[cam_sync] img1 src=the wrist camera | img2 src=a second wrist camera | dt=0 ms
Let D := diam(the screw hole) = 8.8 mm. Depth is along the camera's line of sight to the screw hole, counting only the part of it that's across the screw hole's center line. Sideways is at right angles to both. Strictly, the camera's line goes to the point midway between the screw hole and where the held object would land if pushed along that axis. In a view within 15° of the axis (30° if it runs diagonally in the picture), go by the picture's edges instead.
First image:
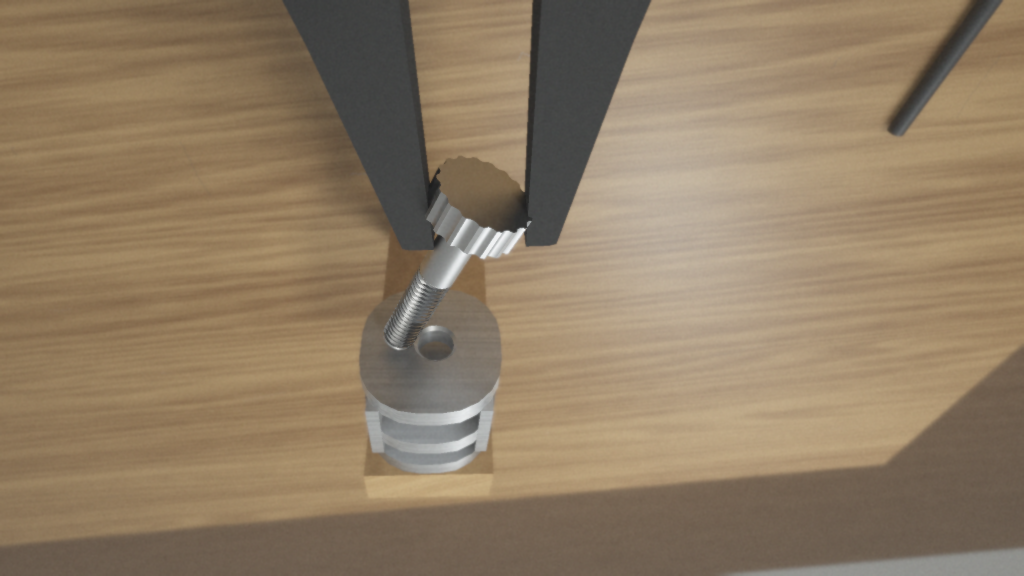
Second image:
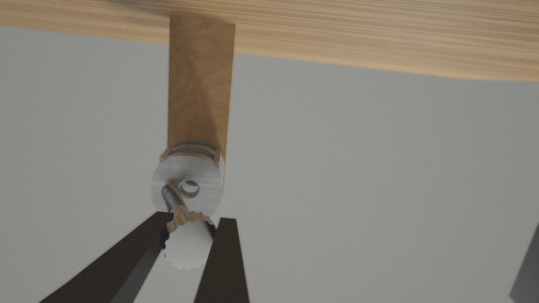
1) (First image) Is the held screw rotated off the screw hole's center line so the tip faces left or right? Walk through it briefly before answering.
Tip at (398, 336)
30 mm back along its center line: (447, 256)
If it were straight, that would be at (391, 249)
The difference has a component of 55.7 px right
At about 5.12 px/mm, that's 55.7 / 5.12 = 10.9 mm
Its tail end leans asin(10.9 / 30) = 21° that way, so its tip points left
So: left
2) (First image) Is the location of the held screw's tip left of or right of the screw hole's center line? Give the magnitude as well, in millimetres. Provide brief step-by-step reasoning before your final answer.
Tip at (398, 336), screw hole at (435, 343)
Gap along the axis ≈ 2.9 mm
Pushed straight in, it lands at (398, 343)
Its miss has a component of 37.1 px left
Scale that way ≈ 4.2 px/mm
Offset = 37.1 / 4.2 = 8.8 mm
So: left, 8.8 mm
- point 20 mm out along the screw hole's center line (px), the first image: (436, 290)
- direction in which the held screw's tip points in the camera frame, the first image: [-0.47, 0.60, 0.65]
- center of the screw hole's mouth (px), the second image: (188, 189)
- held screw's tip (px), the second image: (169, 190)
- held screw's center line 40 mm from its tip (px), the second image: (187, 233)
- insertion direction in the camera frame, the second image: [-0.11, -0.28, 0.95]
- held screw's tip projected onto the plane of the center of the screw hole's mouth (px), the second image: (170, 188)
